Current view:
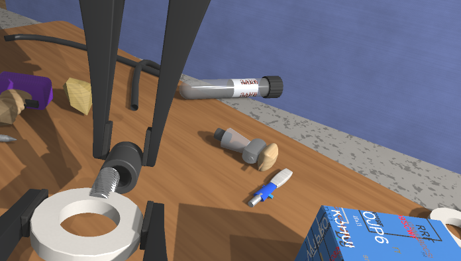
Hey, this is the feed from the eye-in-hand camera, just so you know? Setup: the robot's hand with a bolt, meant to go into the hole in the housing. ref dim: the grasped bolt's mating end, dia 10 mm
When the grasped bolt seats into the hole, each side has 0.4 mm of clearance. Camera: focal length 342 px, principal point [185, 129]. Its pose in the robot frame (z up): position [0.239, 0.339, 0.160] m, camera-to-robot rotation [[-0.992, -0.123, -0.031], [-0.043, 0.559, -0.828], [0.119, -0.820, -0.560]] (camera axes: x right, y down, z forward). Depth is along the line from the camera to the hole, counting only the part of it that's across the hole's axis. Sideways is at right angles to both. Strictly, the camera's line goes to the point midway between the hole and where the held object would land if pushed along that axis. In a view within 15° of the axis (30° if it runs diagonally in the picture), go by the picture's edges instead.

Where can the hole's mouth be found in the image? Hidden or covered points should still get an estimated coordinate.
[118, 177]

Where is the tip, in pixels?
[109, 176]

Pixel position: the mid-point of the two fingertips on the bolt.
[98, 203]

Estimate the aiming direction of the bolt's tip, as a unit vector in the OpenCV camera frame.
[-0.01, -0.36, 0.93]

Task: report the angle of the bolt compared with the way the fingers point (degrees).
1 degree

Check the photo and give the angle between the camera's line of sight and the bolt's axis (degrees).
31 degrees

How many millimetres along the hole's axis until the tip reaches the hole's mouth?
1.9 mm

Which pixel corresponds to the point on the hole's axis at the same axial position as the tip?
[117, 179]

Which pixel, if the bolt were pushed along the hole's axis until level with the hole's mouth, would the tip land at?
[110, 174]

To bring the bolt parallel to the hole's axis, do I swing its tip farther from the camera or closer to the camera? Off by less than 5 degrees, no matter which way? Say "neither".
neither

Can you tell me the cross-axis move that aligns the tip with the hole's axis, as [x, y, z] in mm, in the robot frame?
[-3.8, 0.3, -1.0]

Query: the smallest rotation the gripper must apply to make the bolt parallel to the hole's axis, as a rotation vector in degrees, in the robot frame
[2, 0, -1]

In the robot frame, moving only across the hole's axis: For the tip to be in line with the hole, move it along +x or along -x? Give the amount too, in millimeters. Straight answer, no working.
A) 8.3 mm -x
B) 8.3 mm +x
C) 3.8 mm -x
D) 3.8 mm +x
C

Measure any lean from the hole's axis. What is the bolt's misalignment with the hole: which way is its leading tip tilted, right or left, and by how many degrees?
Left, 2 degrees
